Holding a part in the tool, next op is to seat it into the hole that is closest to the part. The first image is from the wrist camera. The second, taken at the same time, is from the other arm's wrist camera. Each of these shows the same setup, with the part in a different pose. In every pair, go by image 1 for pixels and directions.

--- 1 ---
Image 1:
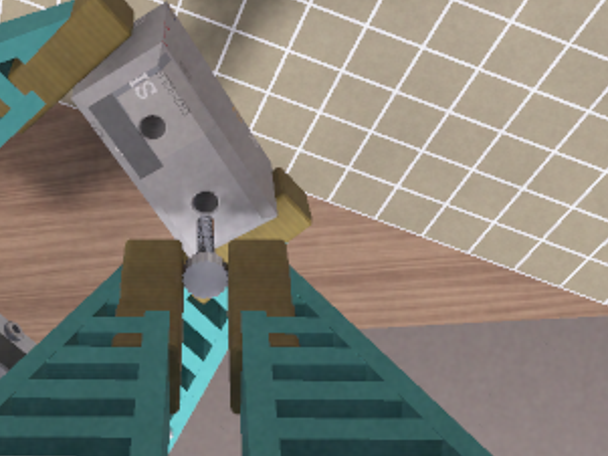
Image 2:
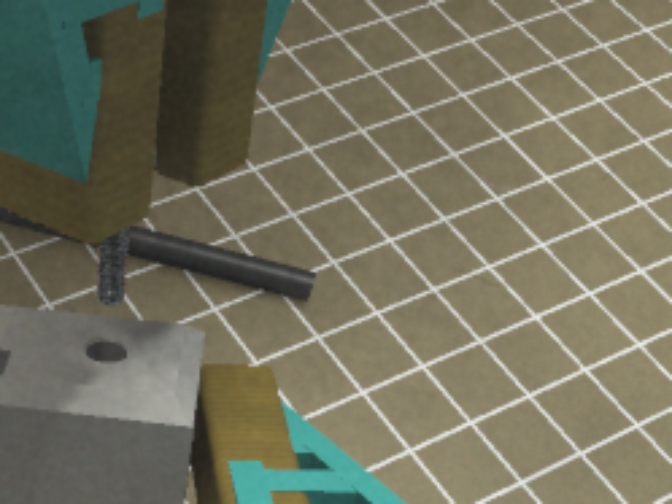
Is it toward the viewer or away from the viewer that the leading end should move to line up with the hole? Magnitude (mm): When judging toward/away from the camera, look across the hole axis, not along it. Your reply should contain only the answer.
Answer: 0 mm
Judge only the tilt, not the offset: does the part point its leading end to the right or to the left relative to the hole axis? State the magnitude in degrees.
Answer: 0 degrees
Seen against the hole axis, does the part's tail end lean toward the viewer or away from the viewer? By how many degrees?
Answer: 0 degrees
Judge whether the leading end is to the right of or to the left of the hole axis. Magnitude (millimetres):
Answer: 0 mm

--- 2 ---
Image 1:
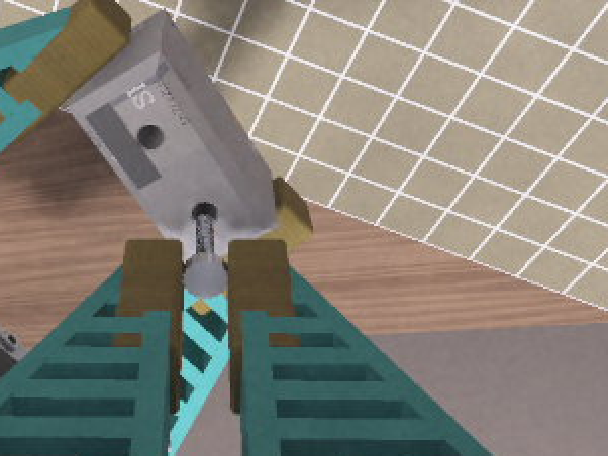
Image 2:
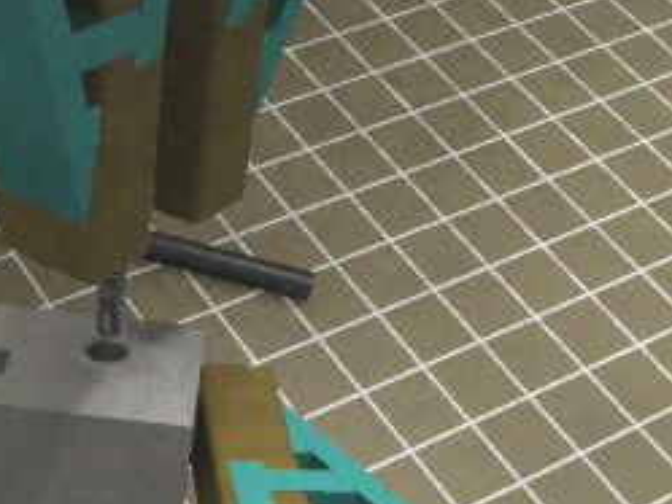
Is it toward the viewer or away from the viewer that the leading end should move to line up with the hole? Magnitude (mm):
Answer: 0 mm
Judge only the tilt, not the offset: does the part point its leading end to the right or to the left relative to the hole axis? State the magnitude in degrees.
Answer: 0 degrees
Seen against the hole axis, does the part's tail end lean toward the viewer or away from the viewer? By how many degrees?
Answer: 0 degrees
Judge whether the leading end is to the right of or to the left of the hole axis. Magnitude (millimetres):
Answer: 0 mm

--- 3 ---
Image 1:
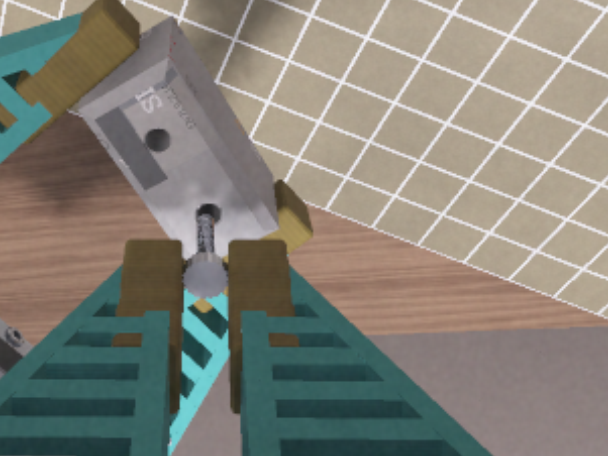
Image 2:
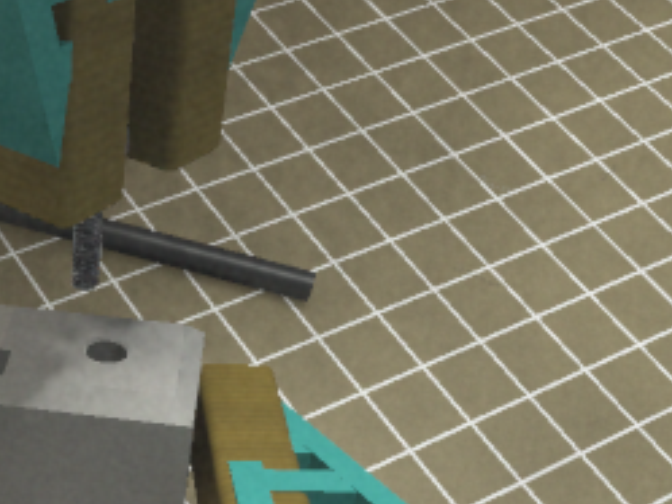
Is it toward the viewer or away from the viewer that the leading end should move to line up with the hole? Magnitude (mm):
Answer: 3 mm away
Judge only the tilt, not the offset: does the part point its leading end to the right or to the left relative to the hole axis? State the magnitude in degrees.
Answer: 0 degrees
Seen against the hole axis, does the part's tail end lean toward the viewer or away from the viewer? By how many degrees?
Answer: 0 degrees
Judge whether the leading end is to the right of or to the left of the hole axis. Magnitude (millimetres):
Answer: 1 mm left

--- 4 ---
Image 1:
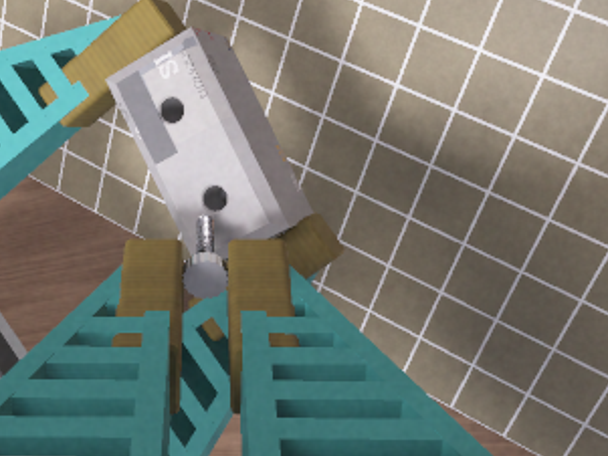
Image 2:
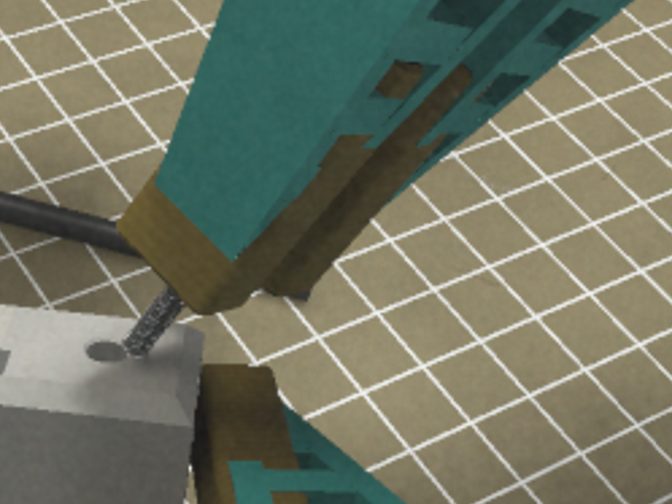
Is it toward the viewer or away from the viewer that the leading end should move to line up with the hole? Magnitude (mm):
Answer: 2 mm toward
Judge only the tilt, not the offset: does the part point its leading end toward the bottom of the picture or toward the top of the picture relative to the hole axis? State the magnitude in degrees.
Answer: 29 degrees up
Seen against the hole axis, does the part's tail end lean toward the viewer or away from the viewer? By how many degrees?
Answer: 11 degrees toward
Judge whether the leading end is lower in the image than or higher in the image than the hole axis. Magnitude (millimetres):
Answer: 3 mm lower
